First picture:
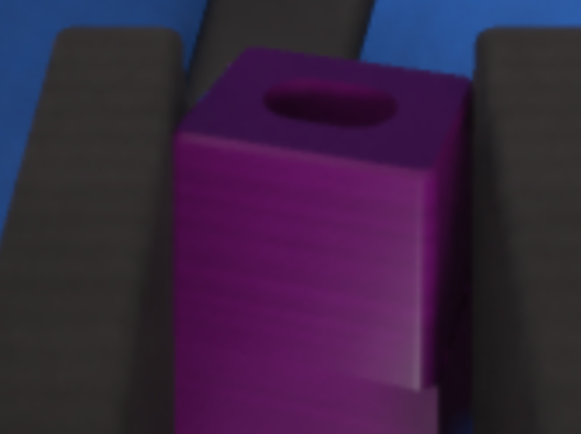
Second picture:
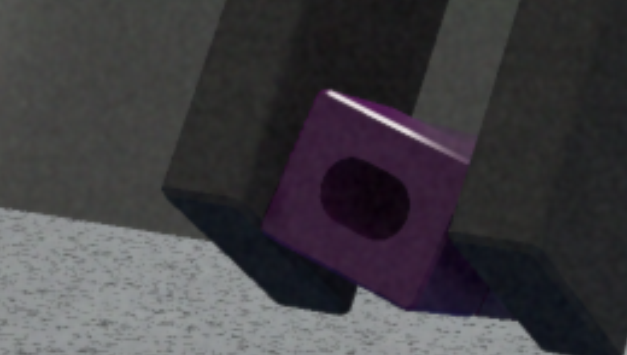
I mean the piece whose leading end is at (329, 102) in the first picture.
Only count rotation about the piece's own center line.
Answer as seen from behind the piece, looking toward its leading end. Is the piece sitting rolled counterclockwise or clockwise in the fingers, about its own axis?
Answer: Counterclockwise
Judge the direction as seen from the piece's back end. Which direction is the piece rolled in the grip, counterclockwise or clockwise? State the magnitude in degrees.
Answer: Counterclockwise, 17°
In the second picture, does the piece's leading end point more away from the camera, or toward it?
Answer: Toward
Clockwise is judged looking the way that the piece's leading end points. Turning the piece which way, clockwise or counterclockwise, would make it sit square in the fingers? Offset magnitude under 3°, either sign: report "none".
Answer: Clockwise
